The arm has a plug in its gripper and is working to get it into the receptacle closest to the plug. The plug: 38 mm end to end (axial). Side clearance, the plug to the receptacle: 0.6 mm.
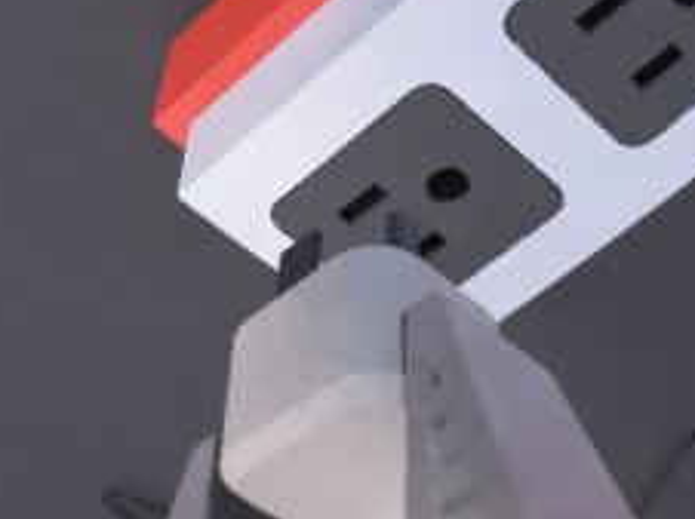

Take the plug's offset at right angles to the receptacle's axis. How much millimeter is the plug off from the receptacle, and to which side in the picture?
8 mm to the left
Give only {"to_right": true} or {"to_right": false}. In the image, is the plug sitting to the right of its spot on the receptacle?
{"to_right": false}
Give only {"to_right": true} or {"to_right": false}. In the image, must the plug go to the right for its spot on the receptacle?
{"to_right": true}
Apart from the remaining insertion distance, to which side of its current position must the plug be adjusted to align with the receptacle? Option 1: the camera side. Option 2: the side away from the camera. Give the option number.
2
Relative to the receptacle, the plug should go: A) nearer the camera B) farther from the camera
B
